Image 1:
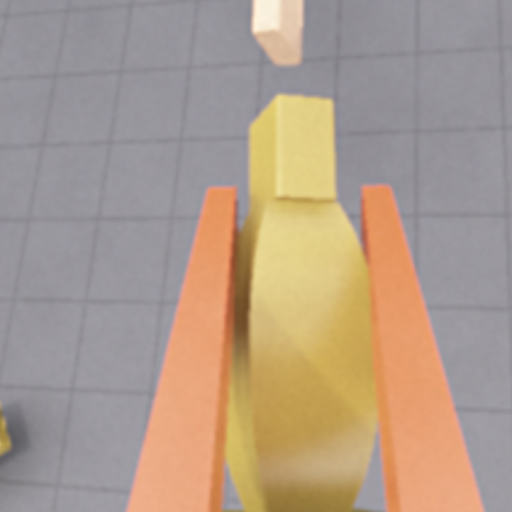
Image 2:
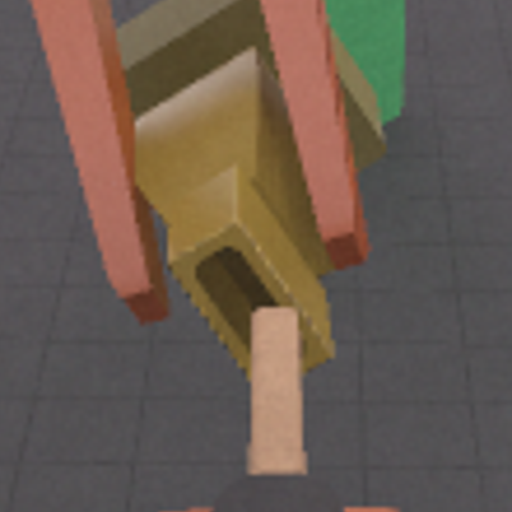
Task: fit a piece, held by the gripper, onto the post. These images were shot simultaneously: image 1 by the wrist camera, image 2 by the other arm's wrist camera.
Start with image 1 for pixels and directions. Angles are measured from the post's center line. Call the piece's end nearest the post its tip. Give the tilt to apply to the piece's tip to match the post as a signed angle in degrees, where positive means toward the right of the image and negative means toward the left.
+3°
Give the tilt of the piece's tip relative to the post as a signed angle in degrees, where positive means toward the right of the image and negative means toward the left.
-3°
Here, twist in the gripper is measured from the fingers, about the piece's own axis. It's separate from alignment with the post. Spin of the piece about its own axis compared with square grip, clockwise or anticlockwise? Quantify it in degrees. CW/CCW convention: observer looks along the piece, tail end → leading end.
16 degrees clockwise
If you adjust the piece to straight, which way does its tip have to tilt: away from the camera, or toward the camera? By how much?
Away from the camera, 4 degrees
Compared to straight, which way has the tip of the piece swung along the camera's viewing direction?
Toward the camera
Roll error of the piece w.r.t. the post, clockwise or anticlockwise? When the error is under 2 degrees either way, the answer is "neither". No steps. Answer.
clockwise
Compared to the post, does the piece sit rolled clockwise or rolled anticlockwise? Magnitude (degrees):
32 degrees clockwise
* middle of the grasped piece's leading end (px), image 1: [289, 113]
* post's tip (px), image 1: [277, 48]
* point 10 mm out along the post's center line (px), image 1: [275, 107]
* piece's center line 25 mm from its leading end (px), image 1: [291, 282]
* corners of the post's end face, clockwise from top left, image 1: [251, 31], [278, 29], [302, 63], [276, 65]
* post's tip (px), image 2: [275, 370]
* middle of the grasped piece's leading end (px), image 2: [250, 310]
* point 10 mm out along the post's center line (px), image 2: [274, 315]
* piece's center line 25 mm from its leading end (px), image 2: [247, 212]
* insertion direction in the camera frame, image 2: [0.00, 0.43, -0.90]
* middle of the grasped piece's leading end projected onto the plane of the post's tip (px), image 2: [250, 371]
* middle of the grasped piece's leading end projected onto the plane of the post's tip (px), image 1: [291, 46]
